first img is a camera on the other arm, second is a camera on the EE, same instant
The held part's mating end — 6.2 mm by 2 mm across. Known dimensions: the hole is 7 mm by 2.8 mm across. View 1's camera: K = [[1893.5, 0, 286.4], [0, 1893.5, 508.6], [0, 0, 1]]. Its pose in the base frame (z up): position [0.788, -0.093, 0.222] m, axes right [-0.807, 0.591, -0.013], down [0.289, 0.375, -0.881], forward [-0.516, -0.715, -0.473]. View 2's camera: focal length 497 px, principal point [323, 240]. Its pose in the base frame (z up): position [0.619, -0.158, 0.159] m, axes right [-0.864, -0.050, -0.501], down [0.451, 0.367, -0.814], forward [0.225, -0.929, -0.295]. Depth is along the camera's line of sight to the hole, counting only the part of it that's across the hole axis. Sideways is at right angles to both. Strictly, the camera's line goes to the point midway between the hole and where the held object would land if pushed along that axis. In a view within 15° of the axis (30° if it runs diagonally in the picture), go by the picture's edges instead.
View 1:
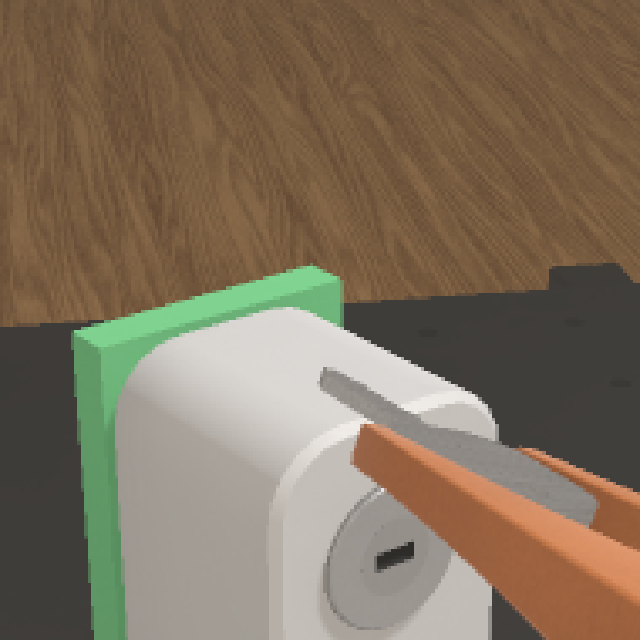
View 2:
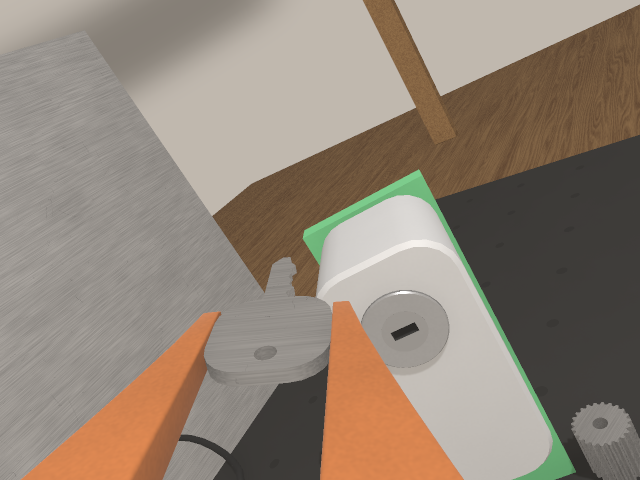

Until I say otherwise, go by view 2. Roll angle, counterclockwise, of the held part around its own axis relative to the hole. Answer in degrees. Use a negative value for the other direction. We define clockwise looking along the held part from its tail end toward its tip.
-23
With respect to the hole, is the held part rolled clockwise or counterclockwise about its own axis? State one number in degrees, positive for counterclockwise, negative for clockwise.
-23
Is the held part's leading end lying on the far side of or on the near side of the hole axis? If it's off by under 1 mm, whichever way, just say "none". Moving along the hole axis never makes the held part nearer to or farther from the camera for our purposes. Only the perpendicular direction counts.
Near side
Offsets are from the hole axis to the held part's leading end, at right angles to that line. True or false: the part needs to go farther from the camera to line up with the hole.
True
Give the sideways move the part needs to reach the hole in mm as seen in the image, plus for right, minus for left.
+29.6 mm
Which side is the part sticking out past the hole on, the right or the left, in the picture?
left
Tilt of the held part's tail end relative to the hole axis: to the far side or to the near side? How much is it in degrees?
Far side, 3°
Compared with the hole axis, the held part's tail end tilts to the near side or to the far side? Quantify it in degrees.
Far side, 3°
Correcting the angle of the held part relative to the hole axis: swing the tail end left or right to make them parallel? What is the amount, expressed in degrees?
Left, 1°
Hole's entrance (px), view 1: [395, 556]
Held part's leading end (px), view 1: [326, 375]
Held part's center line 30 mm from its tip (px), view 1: [482, 472]
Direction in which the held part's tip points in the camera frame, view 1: [-0.59, -0.42, 0.69]
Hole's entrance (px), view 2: [404, 331]
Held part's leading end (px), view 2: [287, 261]
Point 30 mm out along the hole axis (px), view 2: [419, 409]
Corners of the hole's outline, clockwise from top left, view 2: [390, 333], [414, 321], [419, 330], [395, 341]
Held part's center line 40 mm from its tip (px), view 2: [265, 368]
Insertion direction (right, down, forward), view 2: [0.05, -0.37, 0.93]
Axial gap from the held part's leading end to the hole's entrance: 4.0 mm
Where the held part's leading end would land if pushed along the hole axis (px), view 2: [289, 254]
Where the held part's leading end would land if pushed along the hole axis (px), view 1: [307, 365]
